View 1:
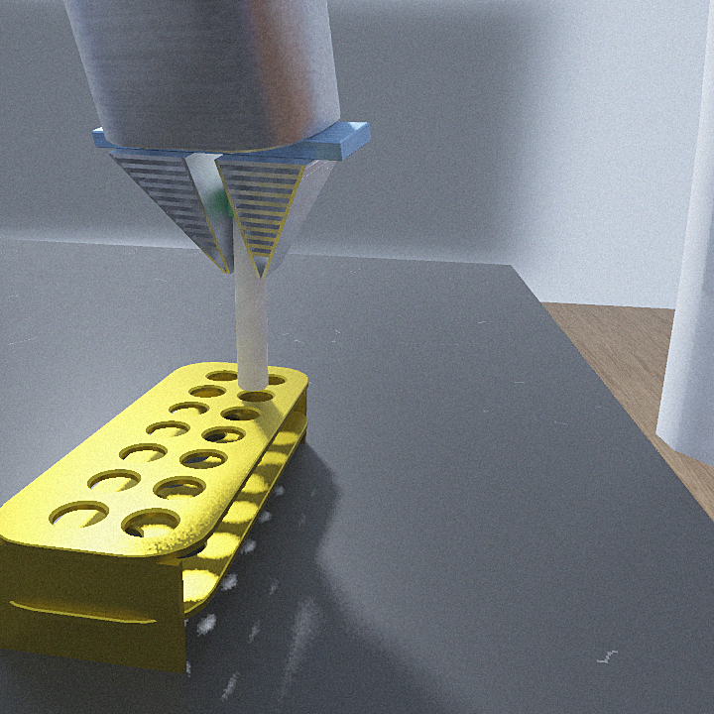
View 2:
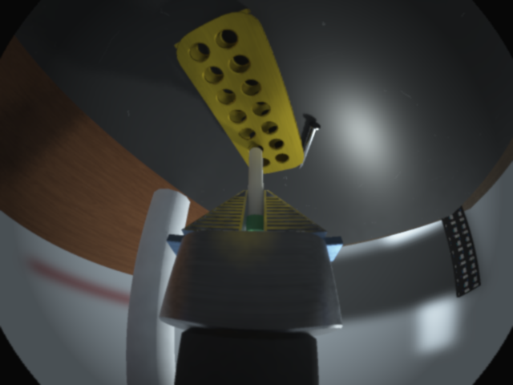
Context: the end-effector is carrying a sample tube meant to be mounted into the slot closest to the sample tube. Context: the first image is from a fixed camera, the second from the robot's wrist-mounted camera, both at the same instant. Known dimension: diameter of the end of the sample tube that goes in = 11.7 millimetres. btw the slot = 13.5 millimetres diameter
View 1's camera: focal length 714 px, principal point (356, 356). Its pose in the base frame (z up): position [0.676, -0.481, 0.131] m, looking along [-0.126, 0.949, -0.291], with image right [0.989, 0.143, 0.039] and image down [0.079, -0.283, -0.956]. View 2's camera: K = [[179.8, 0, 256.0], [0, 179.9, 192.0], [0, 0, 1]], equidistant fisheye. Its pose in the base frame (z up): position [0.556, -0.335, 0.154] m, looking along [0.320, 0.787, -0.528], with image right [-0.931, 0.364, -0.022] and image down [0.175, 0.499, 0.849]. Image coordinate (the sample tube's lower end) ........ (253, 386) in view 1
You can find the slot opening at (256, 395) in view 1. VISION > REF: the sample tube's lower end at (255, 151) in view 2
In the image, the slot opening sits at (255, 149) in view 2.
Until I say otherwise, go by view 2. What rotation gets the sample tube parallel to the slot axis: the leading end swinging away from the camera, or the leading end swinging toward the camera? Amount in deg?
0.0 degrees
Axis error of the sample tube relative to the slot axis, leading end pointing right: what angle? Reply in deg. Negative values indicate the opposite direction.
-1.5
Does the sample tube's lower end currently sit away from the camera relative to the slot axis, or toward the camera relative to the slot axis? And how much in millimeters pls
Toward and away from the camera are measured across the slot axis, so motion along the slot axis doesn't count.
Toward, 1.9 mm
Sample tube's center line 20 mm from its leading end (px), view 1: (251, 336)
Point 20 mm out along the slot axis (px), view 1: (256, 346)
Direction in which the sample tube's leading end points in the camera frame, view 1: [-0.02, 0.96, 0.28]
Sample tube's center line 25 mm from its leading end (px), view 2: (255, 173)
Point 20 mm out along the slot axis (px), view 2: (255, 166)
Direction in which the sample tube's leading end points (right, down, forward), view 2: [0.00, -0.85, 0.53]
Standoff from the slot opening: 4.2 mm
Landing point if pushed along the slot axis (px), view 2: (255, 148)
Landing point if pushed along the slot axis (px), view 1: (253, 396)
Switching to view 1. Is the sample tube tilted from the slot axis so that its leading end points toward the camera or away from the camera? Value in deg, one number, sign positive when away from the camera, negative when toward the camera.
-0.9
